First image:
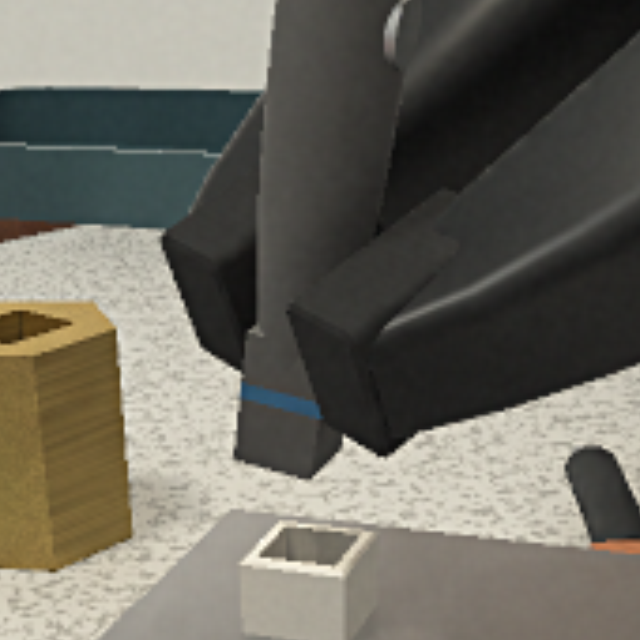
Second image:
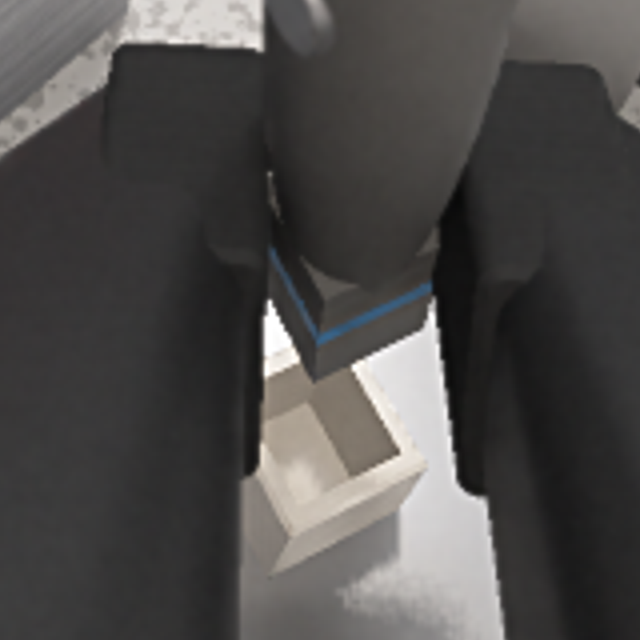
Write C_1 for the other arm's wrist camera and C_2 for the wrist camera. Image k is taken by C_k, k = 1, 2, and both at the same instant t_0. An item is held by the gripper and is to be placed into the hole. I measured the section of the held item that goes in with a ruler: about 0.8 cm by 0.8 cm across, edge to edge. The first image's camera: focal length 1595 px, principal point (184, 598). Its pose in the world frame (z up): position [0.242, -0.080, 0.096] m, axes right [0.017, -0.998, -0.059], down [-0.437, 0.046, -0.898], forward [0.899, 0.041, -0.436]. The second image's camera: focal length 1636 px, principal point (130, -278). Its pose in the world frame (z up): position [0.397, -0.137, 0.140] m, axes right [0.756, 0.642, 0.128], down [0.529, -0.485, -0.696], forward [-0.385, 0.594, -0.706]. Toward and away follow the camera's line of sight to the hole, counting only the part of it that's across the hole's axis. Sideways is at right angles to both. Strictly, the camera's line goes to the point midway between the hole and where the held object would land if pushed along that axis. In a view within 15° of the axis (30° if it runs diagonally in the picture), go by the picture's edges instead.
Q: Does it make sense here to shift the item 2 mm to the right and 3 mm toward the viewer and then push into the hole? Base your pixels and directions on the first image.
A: Not yet. That move goes the wrong way. Tilt the item's top 8° to the left and 5° away from the viewer, pivoting on its tip. Twist it 2° anticlockwise, as seen from its top. Move the item 2 mm to the right and 3 mm away from the viewer. Then push it straight in.
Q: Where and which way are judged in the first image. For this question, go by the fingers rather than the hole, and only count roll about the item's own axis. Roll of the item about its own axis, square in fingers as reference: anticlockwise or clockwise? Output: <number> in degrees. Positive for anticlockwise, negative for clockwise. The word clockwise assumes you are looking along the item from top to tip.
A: 29
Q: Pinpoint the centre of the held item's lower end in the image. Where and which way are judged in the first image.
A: (287, 456)
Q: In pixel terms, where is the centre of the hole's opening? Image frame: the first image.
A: (309, 545)
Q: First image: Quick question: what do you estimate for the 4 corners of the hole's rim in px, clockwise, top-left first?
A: (285, 525), (361, 534), (335, 566), (257, 556)
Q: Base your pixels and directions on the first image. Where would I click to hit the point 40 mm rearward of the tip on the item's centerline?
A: (341, 30)
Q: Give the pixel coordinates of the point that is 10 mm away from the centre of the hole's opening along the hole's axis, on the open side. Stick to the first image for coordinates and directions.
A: (307, 453)
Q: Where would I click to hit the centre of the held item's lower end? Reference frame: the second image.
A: (337, 302)
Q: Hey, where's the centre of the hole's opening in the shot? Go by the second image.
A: (318, 421)
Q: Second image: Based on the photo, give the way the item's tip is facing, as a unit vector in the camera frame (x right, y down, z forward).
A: [0.03, 0.67, 0.75]
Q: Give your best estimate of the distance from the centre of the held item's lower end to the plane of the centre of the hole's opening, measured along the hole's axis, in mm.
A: 11 mm
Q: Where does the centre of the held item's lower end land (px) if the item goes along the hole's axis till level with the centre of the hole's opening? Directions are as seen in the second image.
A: (303, 372)
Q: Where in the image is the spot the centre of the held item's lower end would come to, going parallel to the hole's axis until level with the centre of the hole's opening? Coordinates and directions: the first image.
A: (291, 557)
